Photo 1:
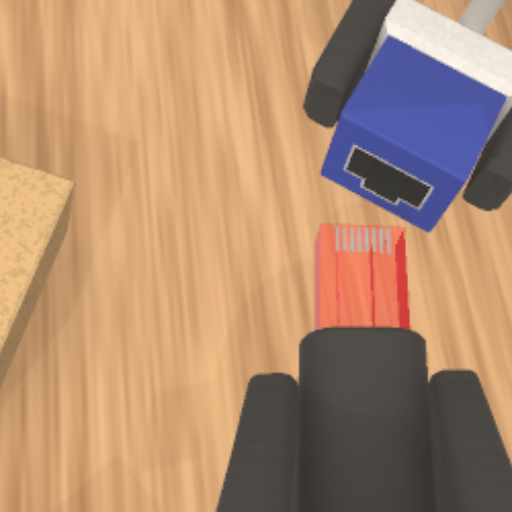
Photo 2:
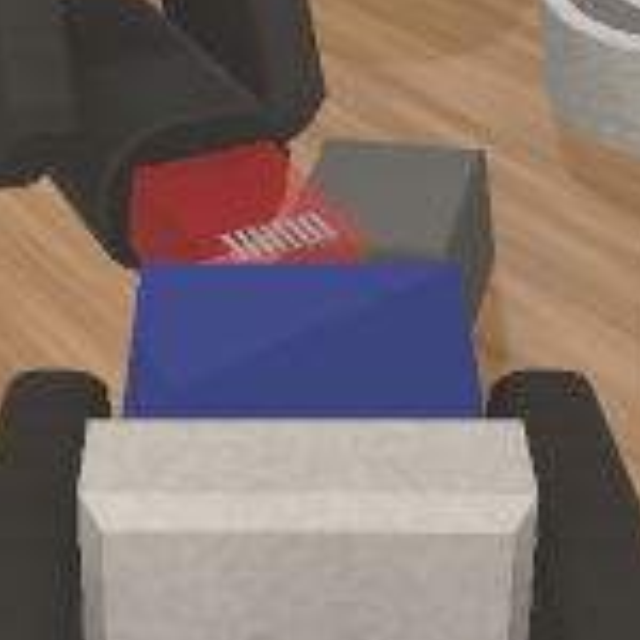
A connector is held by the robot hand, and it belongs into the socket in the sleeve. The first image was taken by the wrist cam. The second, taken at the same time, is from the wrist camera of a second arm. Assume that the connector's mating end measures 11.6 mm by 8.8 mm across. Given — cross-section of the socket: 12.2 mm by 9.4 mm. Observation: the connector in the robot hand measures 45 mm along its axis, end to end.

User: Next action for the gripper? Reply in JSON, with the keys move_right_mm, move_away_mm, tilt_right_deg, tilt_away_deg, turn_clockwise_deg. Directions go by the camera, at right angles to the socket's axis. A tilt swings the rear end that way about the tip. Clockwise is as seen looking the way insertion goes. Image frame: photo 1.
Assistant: {"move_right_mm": -0.2, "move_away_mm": 0.0, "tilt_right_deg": -28, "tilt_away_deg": 1, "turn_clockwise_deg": 2}
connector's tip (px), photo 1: (358, 233)
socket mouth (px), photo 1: (387, 177)
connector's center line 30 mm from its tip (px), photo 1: (365, 462)
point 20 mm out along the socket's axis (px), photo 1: (325, 292)
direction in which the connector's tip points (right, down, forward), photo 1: [-0.02, -0.87, 0.49]
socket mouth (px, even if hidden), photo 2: (297, 386)
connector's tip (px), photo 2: (292, 294)
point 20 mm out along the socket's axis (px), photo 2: (293, 217)
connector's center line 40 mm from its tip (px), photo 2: (78, 60)
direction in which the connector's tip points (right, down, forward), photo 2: [0.46, 0.31, -0.83]
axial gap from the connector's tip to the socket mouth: 10.1 mm
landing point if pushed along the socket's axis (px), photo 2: (295, 386)
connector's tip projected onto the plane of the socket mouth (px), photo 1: (388, 178)
